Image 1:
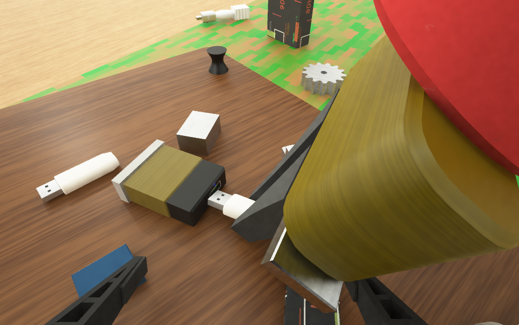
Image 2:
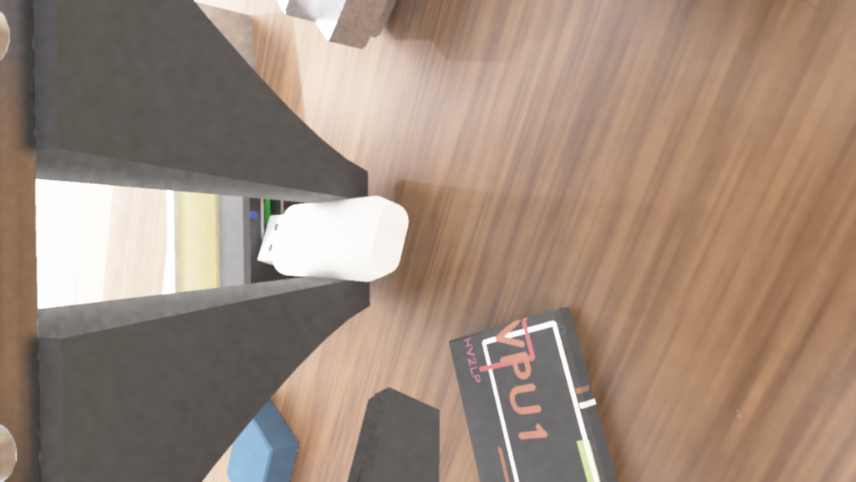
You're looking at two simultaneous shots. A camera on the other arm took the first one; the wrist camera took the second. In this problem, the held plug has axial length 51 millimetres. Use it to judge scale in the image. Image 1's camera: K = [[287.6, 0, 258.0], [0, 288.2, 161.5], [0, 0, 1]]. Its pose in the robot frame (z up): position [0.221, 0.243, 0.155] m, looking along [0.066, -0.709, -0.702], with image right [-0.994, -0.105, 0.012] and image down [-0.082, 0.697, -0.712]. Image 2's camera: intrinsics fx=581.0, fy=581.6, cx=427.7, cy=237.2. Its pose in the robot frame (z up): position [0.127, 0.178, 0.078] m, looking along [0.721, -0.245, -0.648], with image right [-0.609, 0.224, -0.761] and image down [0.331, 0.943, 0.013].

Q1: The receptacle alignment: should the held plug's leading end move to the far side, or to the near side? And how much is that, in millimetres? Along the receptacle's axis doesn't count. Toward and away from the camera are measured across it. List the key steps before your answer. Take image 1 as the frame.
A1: Image 1: tip at (212, 197), receptacle at (215, 190)
Image 2: tip at (271, 240), receptacle at (272, 215)
Let g be the gap along the axis, d the offset away from image 1's camera, and s the offset downward in image 1
s ≈ 4.7 mm
In image 1 it looks 0.1 mm out along the axis: 0.92 g + 0.39 d - 0.01 s = 0.1
In image 2 it looks -0.9 mm out along the axis: 0.43 g + 0.8 d + 0.42 s = -0.9
Solving: g = 2.2 mm, d = -4.8 mm
So: Far side, 4.8 mm
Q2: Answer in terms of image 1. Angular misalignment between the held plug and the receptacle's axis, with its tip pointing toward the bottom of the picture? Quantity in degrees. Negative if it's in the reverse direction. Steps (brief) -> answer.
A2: Tip at (212, 197)
20 mm back along its center line: (240, 208)
If it were straight, that would be at (240, 208)
The difference has a component of 0.0 px toward the top of the picture
At about 1.66 px/mm, that's 0.0 / 1.66 = 0.0 mm
Its rear end leans asin(0.0 / 20) = 0° that way
So: 0
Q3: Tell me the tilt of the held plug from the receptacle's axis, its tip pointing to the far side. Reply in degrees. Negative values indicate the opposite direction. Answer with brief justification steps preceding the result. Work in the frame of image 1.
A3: If it were straight, the held plug would be seen about 67° from end-on
It's seen about 67° from end-on
Its rear end leans 67 - 67 = 0°
So: 0
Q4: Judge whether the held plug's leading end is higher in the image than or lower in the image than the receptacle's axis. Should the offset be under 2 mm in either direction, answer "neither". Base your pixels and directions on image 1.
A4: Lower
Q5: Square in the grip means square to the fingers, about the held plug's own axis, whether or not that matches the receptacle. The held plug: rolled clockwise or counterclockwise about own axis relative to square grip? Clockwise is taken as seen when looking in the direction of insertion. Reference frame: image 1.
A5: Clockwise
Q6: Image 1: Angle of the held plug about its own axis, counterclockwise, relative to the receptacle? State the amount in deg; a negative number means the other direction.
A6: -18
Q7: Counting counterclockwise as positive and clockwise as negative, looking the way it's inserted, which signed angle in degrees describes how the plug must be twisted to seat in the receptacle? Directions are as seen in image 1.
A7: 18°
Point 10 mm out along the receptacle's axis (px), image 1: (228, 195)
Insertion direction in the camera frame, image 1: [-0.91, -0.30, 0.29]
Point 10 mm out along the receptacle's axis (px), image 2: (290, 213)
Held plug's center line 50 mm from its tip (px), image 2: (386, 238)
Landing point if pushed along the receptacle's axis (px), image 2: (267, 240)
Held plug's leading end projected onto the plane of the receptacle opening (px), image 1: (209, 195)
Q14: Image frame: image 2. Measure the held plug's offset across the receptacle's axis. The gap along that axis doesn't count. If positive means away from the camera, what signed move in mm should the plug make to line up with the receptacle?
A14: +1.7 mm
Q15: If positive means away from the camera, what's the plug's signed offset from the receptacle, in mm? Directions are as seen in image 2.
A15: -1.7 mm
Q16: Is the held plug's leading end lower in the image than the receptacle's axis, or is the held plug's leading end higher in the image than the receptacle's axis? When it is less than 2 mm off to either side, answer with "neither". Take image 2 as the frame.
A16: Lower
